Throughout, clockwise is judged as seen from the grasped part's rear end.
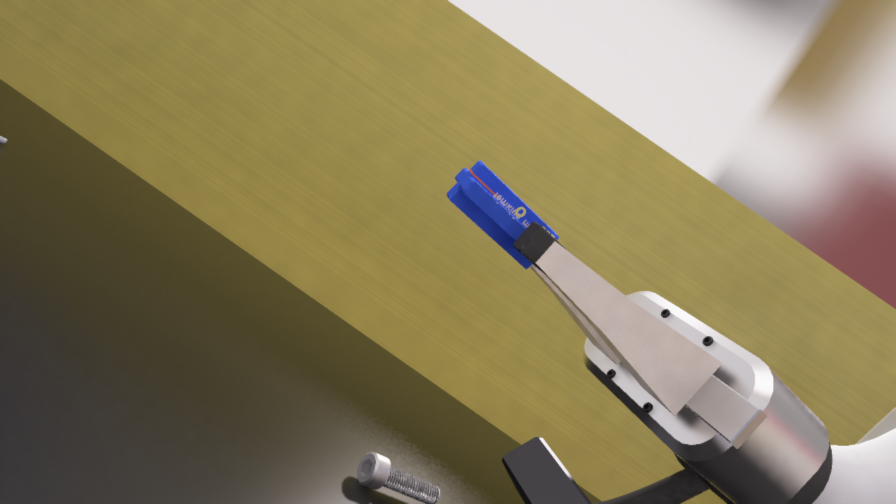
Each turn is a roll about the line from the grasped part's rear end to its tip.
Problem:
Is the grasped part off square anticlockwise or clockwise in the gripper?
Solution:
Anticlockwise
